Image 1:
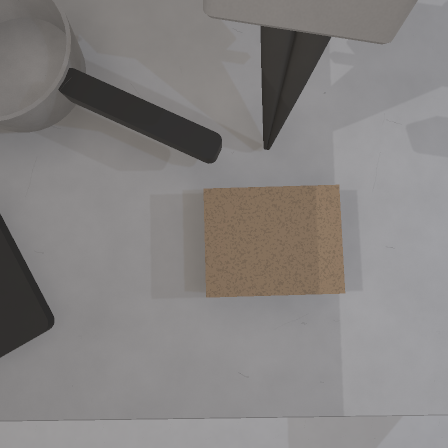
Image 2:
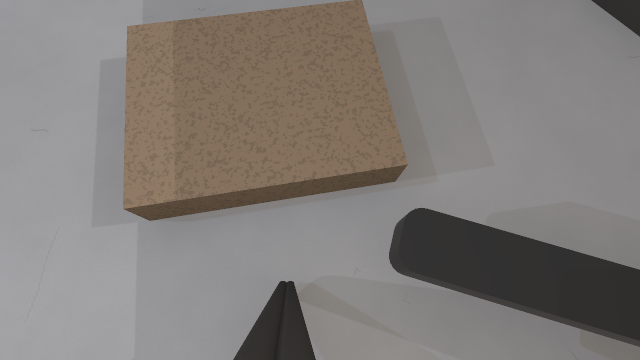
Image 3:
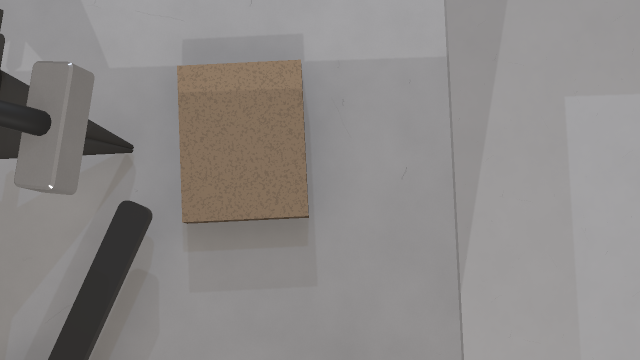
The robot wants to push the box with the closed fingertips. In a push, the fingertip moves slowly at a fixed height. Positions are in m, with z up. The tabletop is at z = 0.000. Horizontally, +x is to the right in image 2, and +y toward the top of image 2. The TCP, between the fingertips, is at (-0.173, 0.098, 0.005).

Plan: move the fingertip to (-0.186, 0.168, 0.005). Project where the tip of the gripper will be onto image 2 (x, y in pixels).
(262, 132)

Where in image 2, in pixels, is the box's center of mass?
(261, 104)

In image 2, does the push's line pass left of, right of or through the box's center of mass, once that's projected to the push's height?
Through it

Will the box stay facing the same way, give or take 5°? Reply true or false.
true
